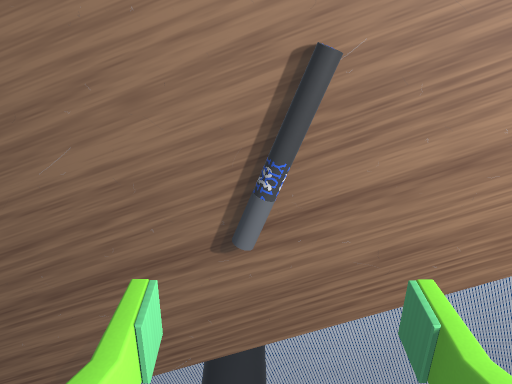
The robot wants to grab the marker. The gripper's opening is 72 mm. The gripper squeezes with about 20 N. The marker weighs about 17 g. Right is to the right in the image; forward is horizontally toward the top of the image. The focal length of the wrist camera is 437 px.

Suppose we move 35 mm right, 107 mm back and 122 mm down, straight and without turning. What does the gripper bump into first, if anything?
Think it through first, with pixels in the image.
Path of the gripper's tip: (281, 307) to (319, 312)
Height above the table: 165 mm to 43 mm
Nothing is in the way.
Answer: Nothing

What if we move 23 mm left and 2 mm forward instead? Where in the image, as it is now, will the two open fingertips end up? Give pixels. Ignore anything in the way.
(80, 302) and (324, 303)

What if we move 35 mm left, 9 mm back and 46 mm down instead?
(95, 250) and (276, 250)

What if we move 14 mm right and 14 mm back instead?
(208, 343) and (438, 343)

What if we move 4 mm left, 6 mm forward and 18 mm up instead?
(127, 335) and (411, 335)
